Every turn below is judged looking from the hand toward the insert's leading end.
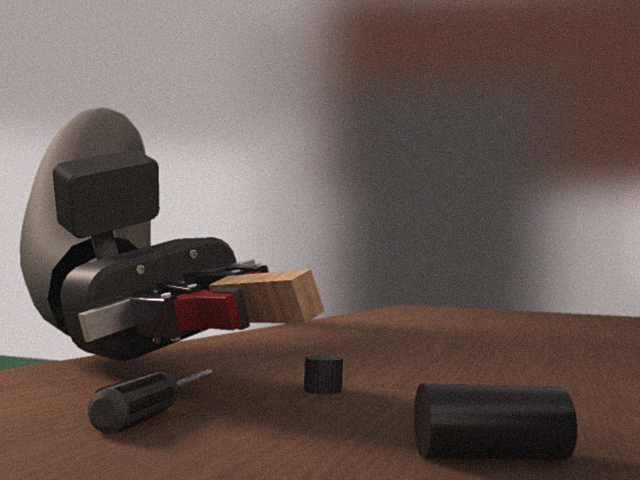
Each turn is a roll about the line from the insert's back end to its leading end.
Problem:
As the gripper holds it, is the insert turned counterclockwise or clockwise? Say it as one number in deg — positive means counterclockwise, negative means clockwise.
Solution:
-6
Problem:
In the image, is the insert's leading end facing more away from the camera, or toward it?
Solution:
Toward
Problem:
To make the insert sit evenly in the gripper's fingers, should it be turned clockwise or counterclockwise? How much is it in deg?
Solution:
Counterclockwise, 6°
